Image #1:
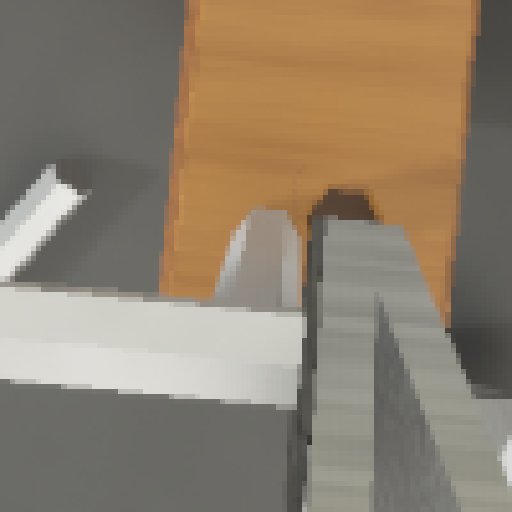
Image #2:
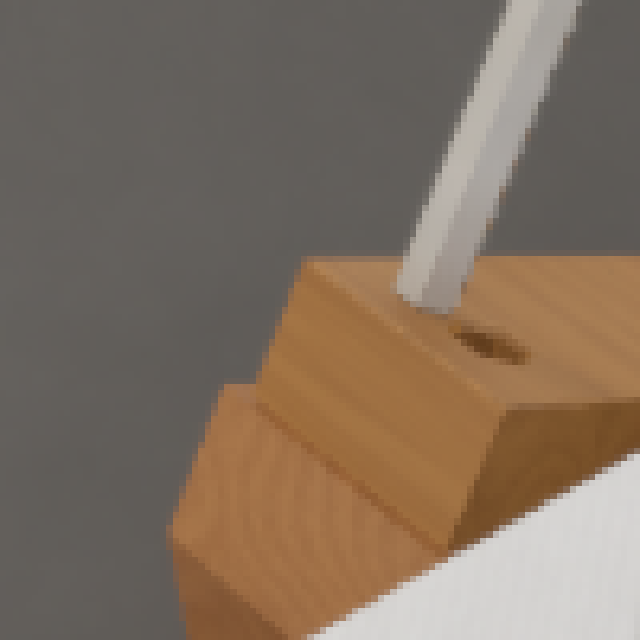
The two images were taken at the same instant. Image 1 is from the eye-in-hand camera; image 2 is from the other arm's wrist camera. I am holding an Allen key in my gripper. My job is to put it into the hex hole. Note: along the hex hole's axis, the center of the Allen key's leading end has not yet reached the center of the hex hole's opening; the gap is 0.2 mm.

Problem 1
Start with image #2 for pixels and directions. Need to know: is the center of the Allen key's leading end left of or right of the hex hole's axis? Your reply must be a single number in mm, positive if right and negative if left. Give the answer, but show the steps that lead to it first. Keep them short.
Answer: Tip at (423, 301), hex hole at (490, 342)
Gap along the axis ≈ 0.2 mm
Pushed straight in, it lands at (422, 303)
Its miss has a component of 77.6 px left
Scale that way ≈ 11.55 px/mm
Offset = 77.6 / 11.55 = 6.7 mm
Answer: -6.7
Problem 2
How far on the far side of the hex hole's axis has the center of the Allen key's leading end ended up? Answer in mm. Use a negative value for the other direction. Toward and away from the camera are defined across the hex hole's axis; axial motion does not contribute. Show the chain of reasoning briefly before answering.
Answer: Tip at (423, 301), hex hole at (490, 342)
Gap along the axis ≈ 0.2 mm
Pushed straight in, it lands at (422, 303)
Its miss has a component of 10.2 px farther from the camera
Scale that way ≈ 3.88 px/mm
Offset = 10.2 / 3.88 = 2.6 mm
Answer: 2.6
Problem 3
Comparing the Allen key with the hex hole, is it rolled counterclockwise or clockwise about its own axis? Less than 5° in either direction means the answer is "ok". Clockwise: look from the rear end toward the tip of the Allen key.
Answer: ok
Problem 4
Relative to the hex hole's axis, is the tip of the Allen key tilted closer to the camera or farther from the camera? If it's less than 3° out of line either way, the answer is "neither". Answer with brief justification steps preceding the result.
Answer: If it were straight, the Allen key would be seen about 71° from end-on
It's seen about 71° from end-on
Its rear end leans 71 - 71 = 0°
Answer: neither
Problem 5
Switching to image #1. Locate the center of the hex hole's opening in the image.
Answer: (343, 224)
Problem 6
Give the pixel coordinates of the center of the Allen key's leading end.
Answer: (267, 237)
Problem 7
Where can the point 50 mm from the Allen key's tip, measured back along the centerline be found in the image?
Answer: (254, 315)
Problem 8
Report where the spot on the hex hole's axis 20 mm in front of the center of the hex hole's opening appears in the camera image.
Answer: (349, 250)
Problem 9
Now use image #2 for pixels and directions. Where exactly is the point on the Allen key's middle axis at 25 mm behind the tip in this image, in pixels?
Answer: (530, 42)
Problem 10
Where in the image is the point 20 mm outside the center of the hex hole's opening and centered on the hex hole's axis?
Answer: (577, 135)
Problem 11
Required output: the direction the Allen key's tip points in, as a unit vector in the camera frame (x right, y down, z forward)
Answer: [-0.37, 0.88, 0.30]
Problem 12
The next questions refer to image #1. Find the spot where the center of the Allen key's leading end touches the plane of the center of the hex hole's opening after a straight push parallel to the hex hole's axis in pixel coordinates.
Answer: (267, 237)
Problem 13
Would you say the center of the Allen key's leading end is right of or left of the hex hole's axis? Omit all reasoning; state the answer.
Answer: left
